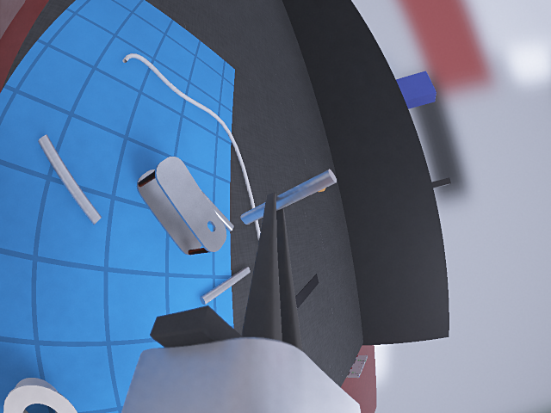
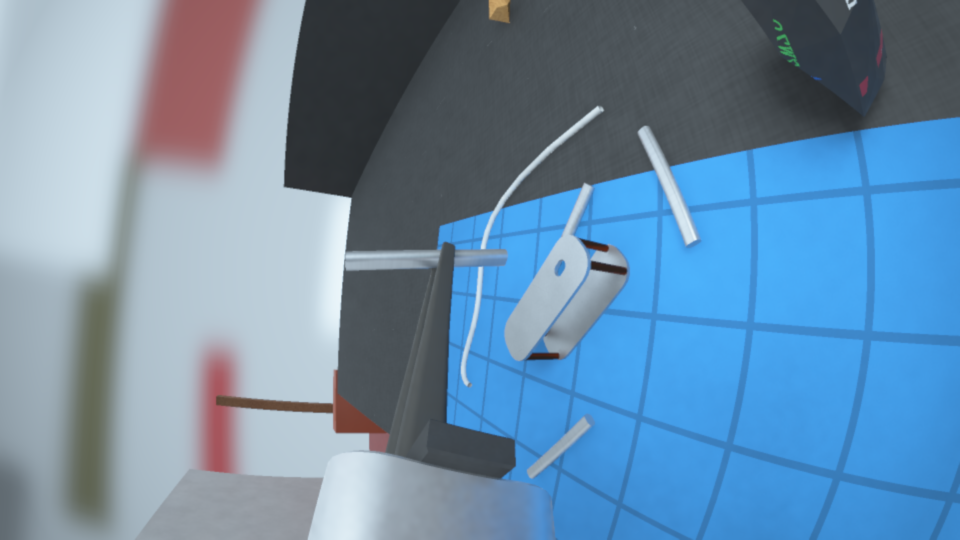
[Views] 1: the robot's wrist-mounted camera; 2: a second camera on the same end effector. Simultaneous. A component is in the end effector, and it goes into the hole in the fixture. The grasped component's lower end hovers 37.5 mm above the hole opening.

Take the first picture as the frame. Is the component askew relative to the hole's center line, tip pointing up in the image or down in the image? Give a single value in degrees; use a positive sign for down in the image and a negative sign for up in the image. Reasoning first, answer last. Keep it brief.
Tip at (245,219)
50 mm back along its center line: (296,194)
If it were straight, that would be at (303,205)
The difference has a component of 12.3 px up in the image
At about 1.54 px/mm, that's 12.3 / 1.54 = 8.0 mm
Its back end leans asin(8.0 / 50) = 9° that way, so its tip points down in the image
So: +9
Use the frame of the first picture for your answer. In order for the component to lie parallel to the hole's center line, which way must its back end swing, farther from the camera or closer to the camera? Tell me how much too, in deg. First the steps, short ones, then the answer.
If it were straight, the component would be seen about 52° from end-on
It's seen about 47° from end-on
Its back end leans 52 - 47 = 5° closer to the camera, so its tip points farther from the camera
So: Farther, 5°
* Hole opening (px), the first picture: (211,226)
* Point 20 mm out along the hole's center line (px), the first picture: (227,222)
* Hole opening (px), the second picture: (559,268)
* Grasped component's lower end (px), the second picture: (504,257)
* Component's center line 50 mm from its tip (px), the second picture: (405,259)
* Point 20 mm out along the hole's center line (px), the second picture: (531,263)
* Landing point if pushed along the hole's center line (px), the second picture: (560,266)
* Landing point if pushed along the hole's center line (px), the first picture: (212,227)
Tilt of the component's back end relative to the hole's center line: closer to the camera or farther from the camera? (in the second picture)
Farther
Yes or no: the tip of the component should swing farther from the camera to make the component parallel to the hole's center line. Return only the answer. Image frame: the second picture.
Yes
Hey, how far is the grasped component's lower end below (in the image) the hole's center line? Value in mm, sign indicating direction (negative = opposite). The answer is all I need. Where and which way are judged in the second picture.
-0.8
